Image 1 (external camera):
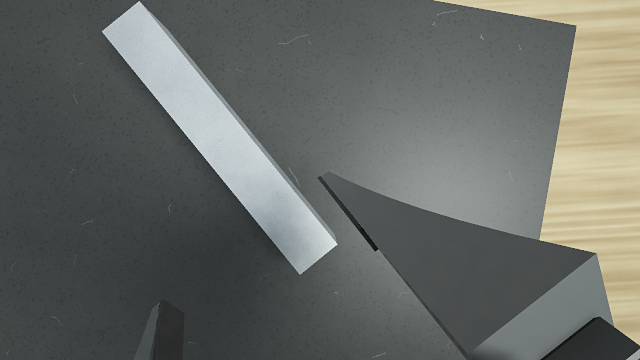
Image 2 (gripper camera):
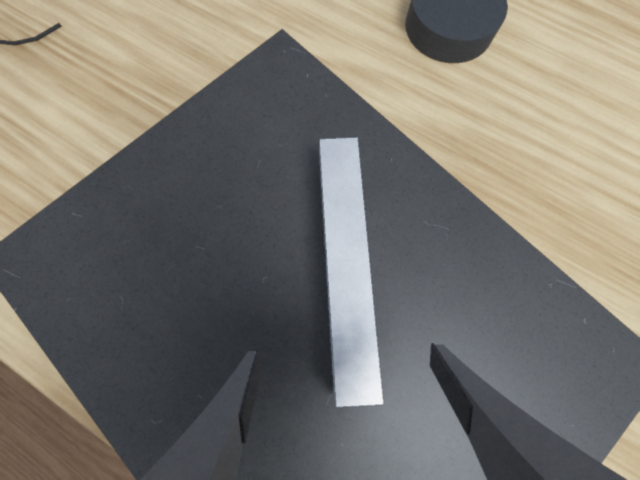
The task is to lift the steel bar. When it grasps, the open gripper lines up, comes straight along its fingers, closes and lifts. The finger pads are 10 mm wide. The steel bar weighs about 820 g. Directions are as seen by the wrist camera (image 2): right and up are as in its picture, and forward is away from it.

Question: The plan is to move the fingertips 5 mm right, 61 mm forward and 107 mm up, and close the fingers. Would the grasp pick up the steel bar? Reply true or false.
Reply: false

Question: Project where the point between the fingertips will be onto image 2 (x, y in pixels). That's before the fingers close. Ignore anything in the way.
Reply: (346, 130)

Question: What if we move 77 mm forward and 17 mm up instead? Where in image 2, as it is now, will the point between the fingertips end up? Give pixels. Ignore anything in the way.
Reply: (336, 286)

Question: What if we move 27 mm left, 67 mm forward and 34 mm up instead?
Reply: (289, 259)

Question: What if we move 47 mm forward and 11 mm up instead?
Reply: (338, 305)

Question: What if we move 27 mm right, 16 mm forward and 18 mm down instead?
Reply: (405, 387)
